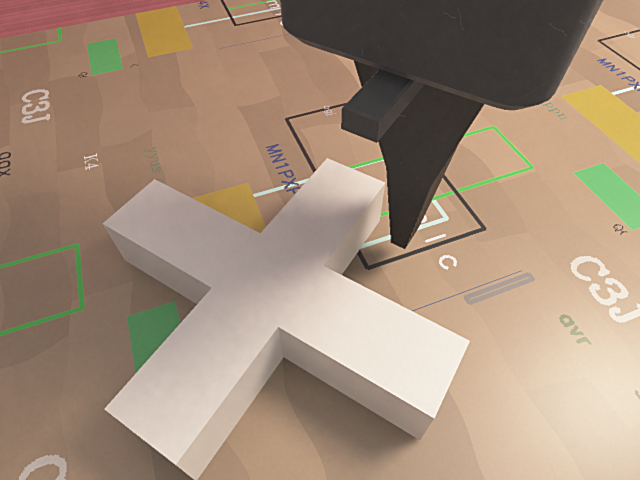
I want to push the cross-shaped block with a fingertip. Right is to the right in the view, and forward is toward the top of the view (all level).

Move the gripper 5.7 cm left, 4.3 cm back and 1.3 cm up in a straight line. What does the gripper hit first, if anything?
The cross-shaped block
